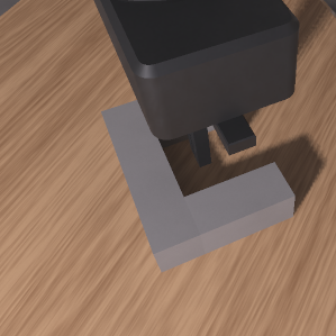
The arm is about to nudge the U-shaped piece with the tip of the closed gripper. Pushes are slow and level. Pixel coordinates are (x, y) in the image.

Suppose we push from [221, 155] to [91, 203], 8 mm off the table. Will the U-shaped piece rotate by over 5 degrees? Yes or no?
No
